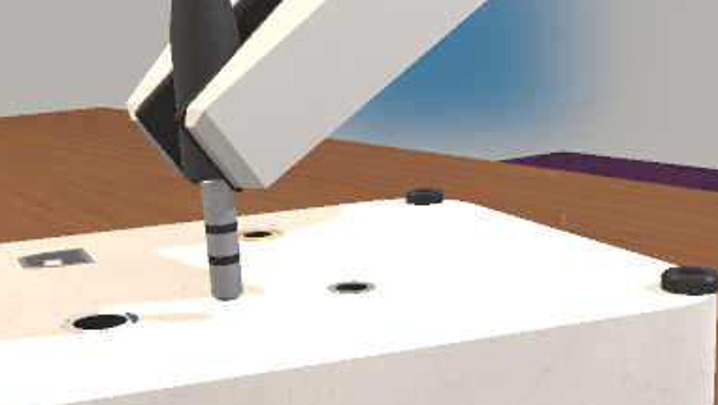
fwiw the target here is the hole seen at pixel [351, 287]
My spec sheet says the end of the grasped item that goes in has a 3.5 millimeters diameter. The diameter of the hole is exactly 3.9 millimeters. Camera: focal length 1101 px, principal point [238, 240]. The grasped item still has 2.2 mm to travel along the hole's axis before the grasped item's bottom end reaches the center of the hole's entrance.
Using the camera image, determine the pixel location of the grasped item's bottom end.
[227, 297]

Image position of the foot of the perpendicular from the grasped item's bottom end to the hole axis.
[351, 269]

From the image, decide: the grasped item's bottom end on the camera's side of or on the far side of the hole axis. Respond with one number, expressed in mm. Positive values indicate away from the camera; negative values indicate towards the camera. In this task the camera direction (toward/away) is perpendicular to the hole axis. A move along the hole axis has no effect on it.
-10

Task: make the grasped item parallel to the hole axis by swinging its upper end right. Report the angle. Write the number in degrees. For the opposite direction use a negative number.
1.6

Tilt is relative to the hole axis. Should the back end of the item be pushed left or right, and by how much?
Right, 1.6°

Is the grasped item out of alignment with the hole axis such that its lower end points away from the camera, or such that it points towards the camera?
away

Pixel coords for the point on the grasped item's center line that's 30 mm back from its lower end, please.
[202, 22]

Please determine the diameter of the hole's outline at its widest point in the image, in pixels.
33 px

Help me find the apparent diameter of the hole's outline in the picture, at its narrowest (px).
8 px

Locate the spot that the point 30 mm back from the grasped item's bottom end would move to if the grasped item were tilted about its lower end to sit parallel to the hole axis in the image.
[211, 21]

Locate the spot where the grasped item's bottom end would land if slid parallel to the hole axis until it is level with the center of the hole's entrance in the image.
[228, 316]
